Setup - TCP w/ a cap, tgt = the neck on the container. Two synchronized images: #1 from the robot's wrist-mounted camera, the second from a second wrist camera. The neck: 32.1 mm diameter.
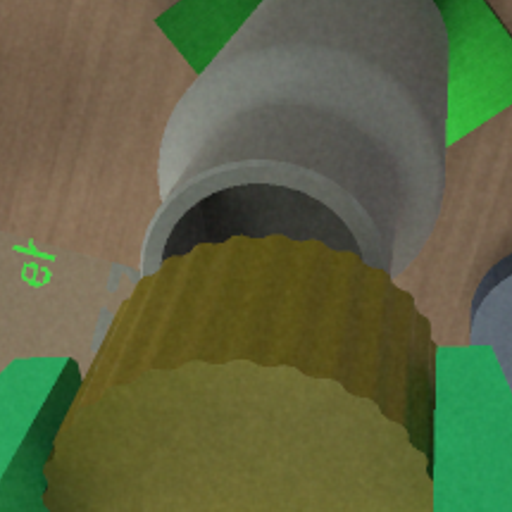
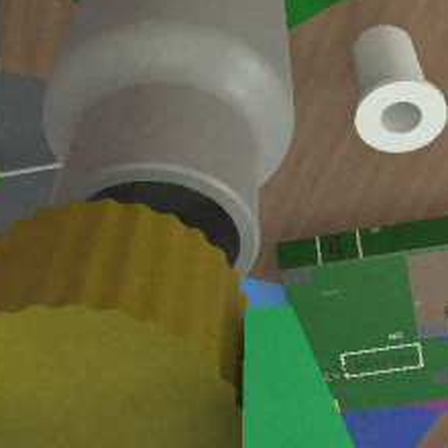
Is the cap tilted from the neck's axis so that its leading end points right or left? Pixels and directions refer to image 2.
Right
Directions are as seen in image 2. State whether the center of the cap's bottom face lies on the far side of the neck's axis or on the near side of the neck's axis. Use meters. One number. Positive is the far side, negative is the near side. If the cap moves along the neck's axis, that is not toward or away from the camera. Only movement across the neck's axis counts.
-0.002
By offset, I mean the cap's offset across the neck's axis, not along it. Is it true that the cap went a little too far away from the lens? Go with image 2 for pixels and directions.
No
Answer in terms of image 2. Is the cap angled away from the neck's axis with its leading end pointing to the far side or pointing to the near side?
Far side
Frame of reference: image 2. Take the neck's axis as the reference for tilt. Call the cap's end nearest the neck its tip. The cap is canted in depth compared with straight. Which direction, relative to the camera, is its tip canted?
Away from the camera
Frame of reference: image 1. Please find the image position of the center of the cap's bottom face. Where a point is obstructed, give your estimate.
[275, 369]
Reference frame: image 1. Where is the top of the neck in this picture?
[263, 277]
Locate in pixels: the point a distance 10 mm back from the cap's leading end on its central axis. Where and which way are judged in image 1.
[256, 450]
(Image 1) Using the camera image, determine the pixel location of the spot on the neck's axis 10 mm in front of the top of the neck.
[243, 329]
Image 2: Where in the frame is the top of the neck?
[152, 244]
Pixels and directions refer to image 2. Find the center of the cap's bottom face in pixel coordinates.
[106, 315]
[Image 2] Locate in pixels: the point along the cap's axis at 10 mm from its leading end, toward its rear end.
[89, 384]
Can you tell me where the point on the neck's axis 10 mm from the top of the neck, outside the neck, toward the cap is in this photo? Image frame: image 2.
[144, 305]
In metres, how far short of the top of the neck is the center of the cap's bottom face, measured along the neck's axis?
0.013 m
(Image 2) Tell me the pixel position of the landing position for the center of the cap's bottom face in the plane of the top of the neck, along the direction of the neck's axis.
[121, 232]
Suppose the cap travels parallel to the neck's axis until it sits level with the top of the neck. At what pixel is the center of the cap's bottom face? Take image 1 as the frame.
[298, 296]
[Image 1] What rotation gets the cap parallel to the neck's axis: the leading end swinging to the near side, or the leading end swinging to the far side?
Far side
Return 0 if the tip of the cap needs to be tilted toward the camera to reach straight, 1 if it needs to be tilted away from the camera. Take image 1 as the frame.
1
